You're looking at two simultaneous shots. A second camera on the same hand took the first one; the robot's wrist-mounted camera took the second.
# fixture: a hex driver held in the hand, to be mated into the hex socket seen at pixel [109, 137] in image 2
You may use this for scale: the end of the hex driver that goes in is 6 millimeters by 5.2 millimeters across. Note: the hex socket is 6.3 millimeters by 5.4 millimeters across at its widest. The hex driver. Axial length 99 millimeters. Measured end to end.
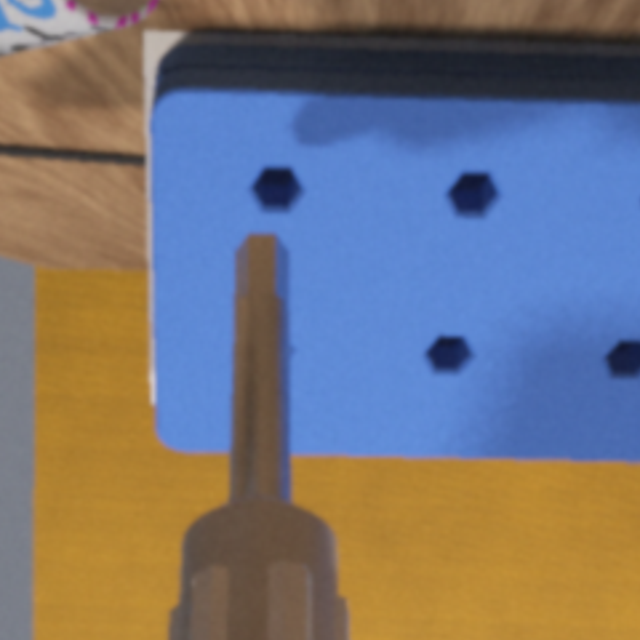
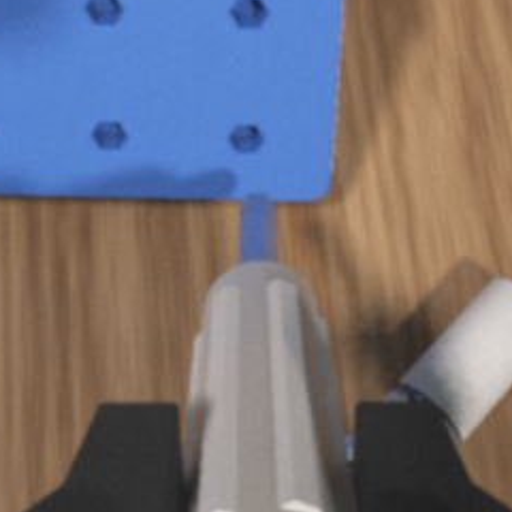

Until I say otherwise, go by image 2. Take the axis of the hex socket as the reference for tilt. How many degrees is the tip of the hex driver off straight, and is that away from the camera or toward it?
11°, away from the camera
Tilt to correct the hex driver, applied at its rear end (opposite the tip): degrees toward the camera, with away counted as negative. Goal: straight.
-11°
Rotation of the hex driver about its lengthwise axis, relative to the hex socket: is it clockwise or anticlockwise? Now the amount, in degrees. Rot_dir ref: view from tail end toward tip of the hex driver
Anticlockwise, 2°
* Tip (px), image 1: (262, 249)
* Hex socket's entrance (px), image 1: (473, 194)
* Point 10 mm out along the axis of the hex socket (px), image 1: (483, 235)
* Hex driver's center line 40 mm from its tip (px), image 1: (259, 537)
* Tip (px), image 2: (257, 207)
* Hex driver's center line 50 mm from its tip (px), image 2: (261, 344)
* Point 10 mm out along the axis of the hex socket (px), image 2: (102, 164)
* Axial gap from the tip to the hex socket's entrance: 18.8 mm
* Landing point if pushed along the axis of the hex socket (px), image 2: (257, 153)
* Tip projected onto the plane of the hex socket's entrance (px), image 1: (261, 170)
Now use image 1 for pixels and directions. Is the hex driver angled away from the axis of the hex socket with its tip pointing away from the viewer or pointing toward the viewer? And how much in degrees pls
Toward, 11°
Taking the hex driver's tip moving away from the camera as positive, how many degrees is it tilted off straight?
-11°
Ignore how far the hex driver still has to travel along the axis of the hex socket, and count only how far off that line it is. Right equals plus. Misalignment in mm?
-25.1 mm
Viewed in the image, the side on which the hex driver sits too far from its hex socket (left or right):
Left
